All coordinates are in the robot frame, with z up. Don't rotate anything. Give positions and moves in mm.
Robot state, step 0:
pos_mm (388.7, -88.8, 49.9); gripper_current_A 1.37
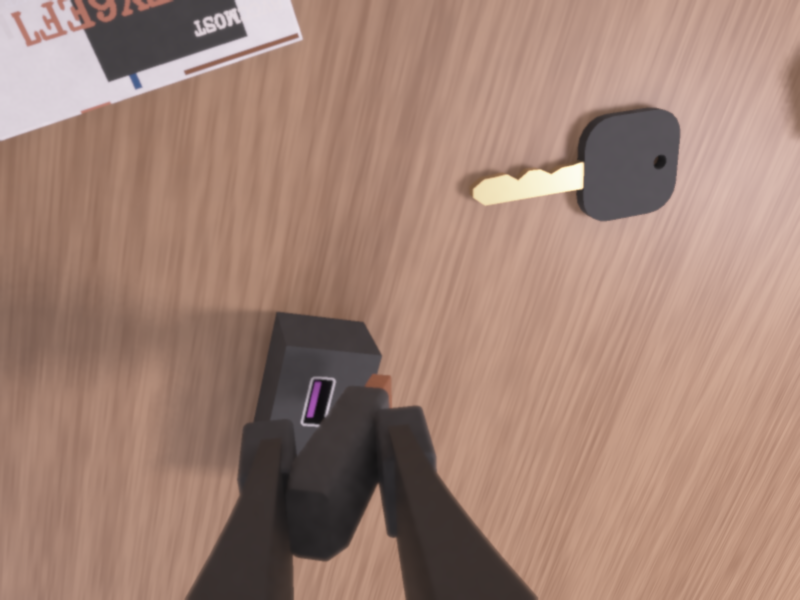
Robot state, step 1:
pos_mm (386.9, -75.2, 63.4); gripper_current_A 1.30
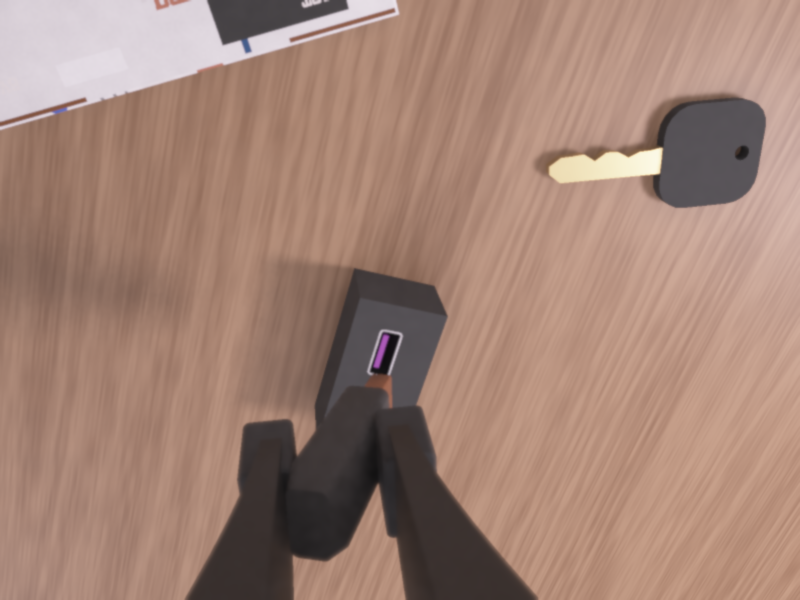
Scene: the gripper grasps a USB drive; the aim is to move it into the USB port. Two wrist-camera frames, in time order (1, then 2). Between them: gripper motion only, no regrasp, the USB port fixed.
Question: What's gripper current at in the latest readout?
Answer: 1.30 A
